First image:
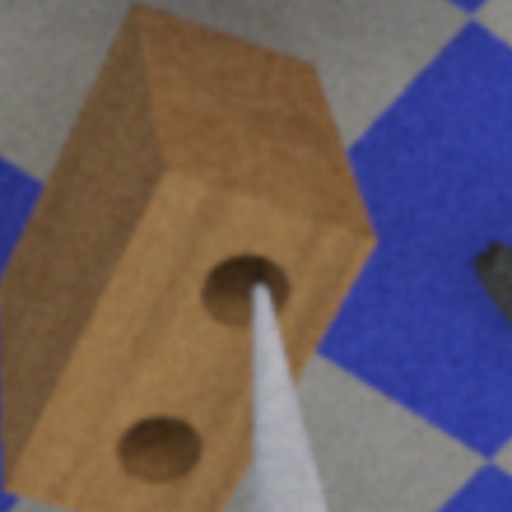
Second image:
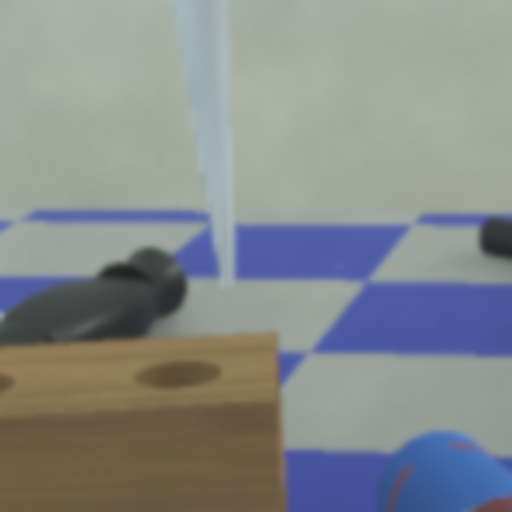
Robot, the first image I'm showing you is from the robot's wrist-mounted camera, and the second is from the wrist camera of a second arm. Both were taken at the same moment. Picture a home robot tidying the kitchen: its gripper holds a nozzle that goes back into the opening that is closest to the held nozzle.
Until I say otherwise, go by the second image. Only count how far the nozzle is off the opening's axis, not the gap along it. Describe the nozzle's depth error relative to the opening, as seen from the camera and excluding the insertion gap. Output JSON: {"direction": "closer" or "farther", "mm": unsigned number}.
{"direction": "farther", "mm": 2.2}
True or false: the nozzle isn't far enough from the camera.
False
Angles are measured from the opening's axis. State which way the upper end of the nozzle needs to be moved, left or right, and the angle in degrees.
Right, 2 degrees
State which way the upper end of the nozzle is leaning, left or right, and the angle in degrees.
Left, 2 degrees
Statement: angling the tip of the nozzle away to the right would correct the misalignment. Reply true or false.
false
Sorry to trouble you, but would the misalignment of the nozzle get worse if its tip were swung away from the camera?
No
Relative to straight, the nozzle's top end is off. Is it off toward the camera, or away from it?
away
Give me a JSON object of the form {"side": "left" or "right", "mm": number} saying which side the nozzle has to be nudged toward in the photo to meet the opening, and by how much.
{"side": "left", "mm": 6.6}
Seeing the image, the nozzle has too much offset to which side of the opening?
The right
